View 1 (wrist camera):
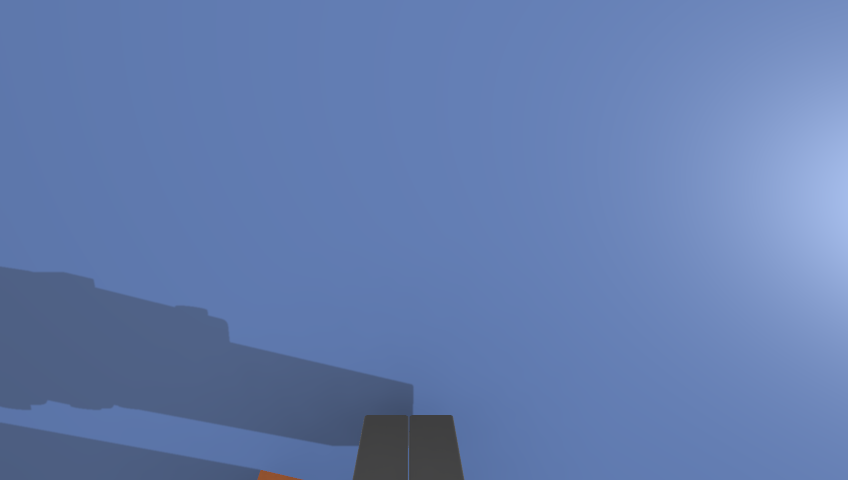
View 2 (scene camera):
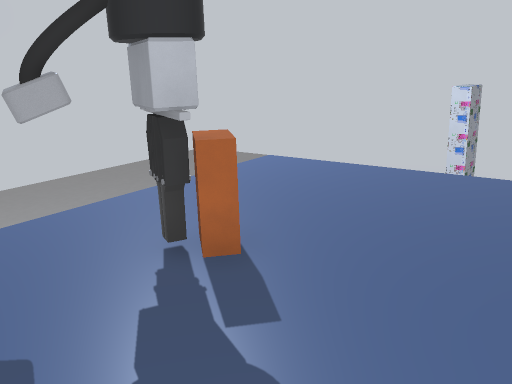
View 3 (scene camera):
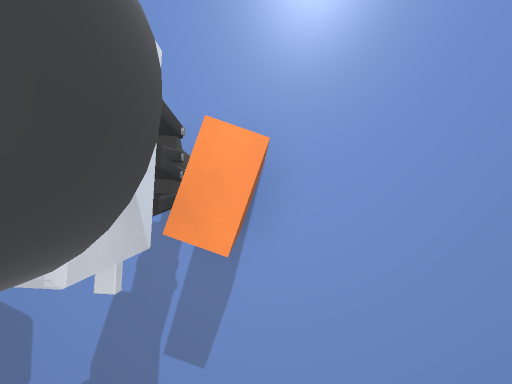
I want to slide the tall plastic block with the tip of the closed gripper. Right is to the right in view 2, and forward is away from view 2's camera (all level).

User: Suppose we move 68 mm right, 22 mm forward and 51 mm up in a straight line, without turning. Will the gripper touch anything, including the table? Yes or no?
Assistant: Yes
